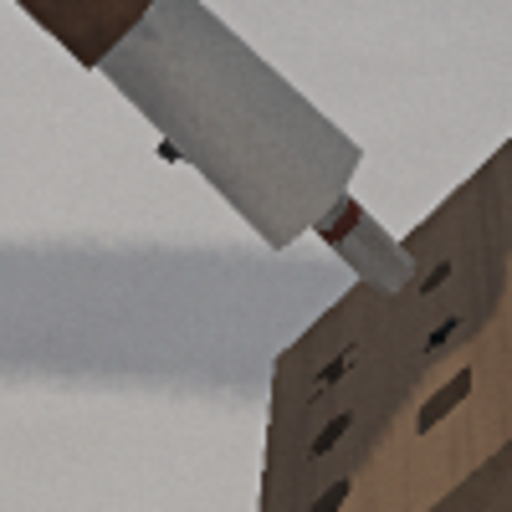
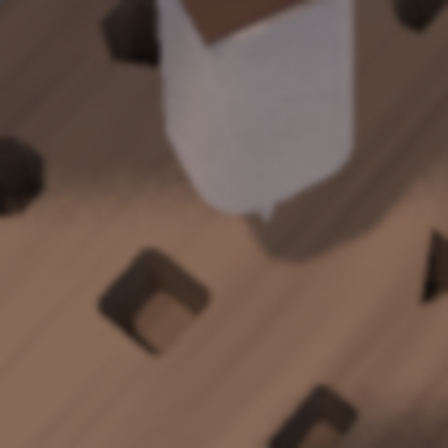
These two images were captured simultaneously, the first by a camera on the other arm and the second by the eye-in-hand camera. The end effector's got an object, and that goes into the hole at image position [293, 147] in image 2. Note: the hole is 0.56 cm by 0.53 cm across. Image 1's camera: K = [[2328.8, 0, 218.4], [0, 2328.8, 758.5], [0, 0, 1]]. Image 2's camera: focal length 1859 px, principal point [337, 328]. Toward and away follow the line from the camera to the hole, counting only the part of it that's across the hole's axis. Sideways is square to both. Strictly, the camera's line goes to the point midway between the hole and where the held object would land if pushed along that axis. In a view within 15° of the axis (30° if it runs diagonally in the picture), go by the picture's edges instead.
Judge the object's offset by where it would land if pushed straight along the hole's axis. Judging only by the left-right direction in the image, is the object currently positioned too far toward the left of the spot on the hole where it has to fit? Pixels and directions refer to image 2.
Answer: Yes

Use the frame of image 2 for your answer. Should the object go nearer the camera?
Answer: No

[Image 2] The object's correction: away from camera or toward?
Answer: Away from the camera.

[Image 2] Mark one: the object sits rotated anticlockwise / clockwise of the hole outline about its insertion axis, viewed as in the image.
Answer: clockwise
